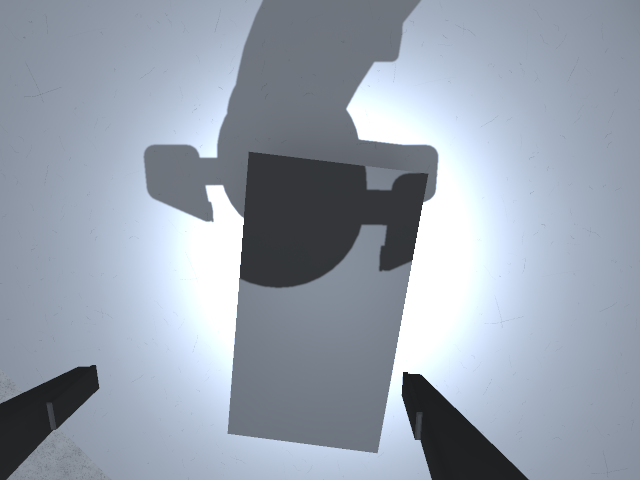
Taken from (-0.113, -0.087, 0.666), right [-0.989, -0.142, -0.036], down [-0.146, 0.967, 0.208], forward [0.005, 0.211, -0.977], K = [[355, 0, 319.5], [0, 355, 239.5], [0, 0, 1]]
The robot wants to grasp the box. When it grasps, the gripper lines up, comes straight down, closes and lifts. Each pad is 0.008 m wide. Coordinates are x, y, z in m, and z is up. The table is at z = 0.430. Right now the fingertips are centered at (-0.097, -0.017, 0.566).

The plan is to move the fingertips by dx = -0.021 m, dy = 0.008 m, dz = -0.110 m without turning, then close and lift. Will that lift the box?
Yes

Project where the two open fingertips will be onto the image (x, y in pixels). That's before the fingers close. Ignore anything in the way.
(244, 290) and (399, 293)

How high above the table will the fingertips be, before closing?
0.026 m

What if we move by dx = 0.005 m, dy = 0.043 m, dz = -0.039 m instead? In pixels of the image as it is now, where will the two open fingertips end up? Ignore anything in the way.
(141, 408) and (355, 413)

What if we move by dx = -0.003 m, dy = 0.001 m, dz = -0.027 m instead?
(150, 339) and (396, 343)

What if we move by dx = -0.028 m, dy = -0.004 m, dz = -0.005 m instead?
(192, 368) and (489, 375)

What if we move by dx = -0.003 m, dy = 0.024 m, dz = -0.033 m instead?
(153, 382) and (382, 388)

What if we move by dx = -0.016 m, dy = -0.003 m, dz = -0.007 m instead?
(157, 364) and (446, 370)

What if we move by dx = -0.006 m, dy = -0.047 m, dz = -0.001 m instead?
(124, 237) and (454, 240)

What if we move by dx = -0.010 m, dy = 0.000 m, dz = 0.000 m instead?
(128, 380) and (433, 387)
